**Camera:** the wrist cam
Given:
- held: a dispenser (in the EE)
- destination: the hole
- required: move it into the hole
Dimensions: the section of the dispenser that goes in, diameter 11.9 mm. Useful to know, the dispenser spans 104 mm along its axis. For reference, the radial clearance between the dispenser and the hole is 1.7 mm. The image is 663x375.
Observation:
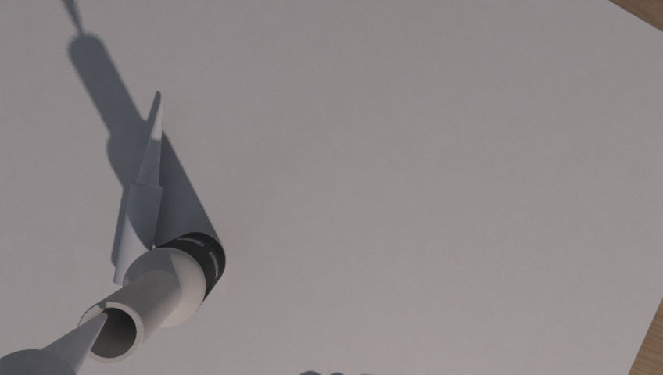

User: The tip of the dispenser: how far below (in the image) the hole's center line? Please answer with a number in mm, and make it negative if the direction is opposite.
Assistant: -6
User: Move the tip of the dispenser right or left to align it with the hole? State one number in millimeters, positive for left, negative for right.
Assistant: -1
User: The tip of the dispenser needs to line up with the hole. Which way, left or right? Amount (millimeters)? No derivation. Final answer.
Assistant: 1 mm right
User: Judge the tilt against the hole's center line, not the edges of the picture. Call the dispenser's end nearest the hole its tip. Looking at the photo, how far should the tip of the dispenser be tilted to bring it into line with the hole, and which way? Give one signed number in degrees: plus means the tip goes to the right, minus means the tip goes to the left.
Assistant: 7°
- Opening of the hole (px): (110, 332)
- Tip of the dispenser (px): (103, 316)
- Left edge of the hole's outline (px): (83, 333)
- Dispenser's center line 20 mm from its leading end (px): (79, 341)
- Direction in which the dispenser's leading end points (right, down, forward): [-0.23, -0.02, 0.97]
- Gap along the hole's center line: 3 mm
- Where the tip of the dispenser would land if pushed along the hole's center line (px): (107, 313)
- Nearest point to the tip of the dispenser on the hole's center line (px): (106, 335)
